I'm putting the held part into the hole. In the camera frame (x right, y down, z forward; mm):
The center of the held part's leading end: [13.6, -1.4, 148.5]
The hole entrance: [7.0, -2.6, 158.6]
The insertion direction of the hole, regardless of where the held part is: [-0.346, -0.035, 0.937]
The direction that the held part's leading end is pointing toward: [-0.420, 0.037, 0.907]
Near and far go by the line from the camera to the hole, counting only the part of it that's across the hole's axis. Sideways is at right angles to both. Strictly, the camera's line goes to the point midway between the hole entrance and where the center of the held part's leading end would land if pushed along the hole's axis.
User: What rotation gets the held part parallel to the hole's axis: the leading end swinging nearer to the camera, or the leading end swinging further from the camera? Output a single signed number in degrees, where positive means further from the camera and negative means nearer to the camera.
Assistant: +4.4
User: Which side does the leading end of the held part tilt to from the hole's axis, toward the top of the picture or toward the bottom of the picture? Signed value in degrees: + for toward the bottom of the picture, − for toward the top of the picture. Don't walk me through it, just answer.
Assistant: +4.3
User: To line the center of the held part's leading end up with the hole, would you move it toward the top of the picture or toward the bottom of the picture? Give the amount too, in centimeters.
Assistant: 0.07 cm up
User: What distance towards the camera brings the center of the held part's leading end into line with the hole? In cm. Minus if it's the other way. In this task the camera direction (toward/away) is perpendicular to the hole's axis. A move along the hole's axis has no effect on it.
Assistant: +0.27
